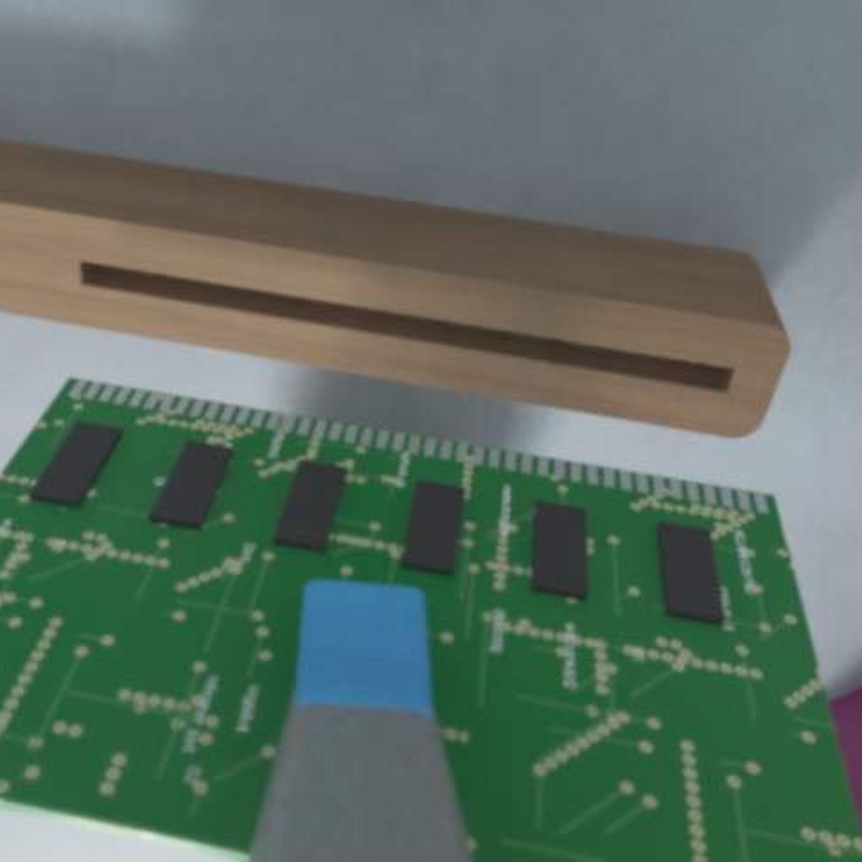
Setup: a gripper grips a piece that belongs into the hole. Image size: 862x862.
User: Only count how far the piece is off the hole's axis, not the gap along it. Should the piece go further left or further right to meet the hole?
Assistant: left
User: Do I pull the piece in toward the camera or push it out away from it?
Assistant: Pull it in toward the camera, 5 mm.
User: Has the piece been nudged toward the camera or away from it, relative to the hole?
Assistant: Away from it
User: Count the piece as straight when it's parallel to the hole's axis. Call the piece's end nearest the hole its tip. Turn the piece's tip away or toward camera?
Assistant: away
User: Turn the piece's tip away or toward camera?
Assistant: away
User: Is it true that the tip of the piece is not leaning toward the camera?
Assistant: No
